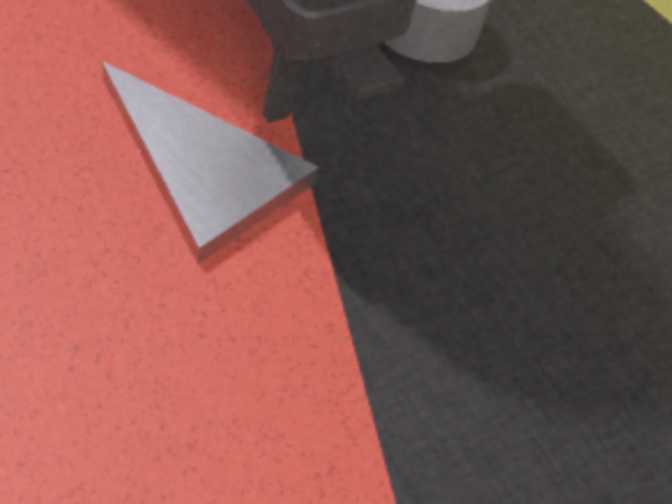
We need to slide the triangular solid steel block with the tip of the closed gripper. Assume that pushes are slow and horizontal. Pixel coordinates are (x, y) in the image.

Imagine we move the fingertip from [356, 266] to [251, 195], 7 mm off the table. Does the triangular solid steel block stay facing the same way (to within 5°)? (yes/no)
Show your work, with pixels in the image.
In the image, it goes mostly left.
The center of mass is at [202, 161].
The push's line passes through the center of mass.
Pushing left, through the center of mass, slides it with almost no turn.
Answer: yes
